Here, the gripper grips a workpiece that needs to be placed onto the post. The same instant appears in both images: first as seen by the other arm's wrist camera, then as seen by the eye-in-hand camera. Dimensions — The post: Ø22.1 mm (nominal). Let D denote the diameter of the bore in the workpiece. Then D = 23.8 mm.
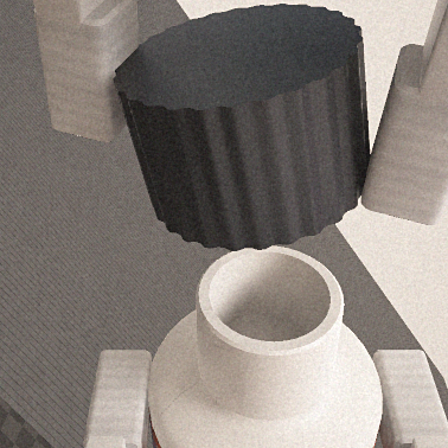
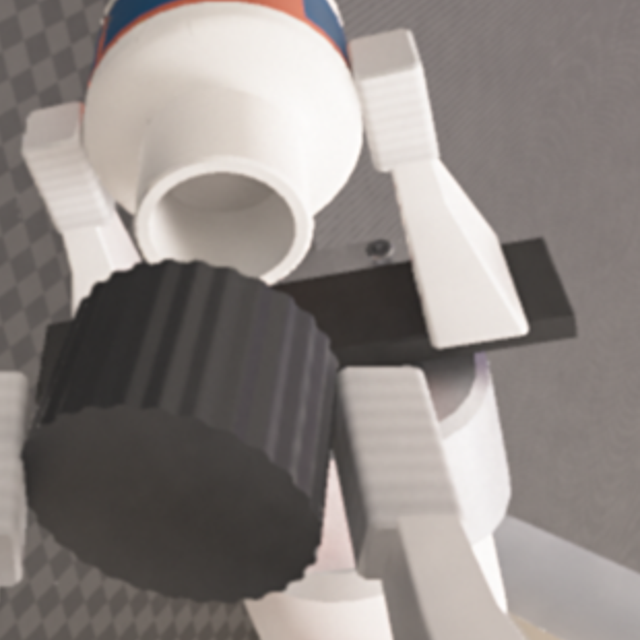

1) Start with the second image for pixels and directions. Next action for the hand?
Swing the workpiece's rear end 11° right, pivoting on its leading end. Shift the workpiece 2 mm right. Then push it straight on.
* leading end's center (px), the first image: (258, 176)
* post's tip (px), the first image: (269, 292)
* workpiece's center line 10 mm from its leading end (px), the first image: (246, 109)
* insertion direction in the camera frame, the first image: [0.00, 0.84, 0.55]
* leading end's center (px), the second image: (201, 359)
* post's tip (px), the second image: (222, 230)
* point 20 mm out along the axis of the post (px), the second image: (223, 353)
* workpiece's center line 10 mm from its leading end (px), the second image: (182, 437)
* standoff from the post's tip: 21 mm
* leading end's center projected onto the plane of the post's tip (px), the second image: (203, 230)
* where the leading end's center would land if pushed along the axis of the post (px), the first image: (253, 289)
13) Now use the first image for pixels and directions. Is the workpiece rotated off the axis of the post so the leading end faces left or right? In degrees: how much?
11° right
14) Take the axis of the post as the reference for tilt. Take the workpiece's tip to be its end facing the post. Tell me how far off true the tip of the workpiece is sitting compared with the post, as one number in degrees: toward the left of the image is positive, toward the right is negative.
-11°
